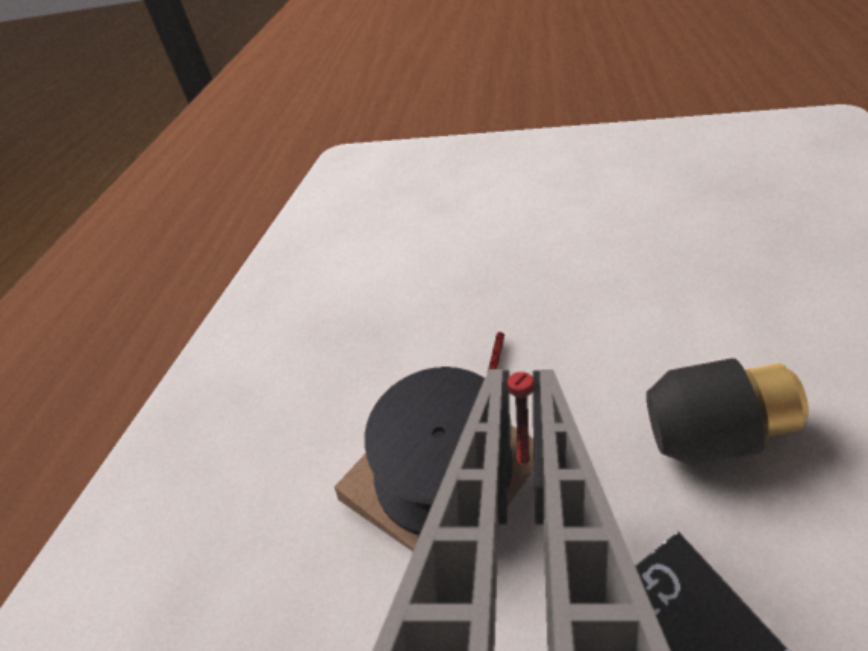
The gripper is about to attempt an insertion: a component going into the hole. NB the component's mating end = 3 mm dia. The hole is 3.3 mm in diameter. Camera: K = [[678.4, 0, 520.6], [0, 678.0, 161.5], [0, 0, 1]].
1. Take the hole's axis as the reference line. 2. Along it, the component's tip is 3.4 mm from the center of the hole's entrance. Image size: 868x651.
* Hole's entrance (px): (438, 432)
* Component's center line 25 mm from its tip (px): (520, 382)
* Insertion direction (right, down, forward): [0.01, 0.81, 0.58]
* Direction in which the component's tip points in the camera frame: [0.03, 0.89, 0.46]
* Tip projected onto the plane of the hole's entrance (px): (523, 467)
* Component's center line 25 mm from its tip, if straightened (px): (522, 395)
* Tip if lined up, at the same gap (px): (437, 424)
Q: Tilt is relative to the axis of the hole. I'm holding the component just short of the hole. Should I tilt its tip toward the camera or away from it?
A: Away from the camera.
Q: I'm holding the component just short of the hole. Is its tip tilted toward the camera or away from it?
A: Toward the camera.
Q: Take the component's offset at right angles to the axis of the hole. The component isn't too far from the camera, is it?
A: No, it isn't.
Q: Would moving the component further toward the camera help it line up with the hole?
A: No
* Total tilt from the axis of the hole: 8 degrees
